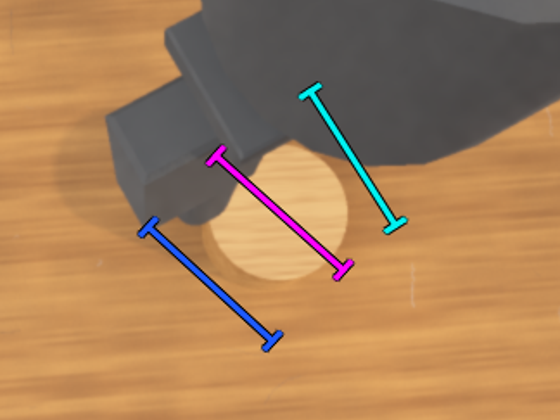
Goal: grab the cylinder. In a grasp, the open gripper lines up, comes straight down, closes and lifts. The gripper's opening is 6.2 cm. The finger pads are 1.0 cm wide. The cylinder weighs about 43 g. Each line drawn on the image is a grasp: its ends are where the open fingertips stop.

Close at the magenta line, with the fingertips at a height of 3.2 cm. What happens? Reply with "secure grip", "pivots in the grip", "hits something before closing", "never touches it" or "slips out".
secure grip
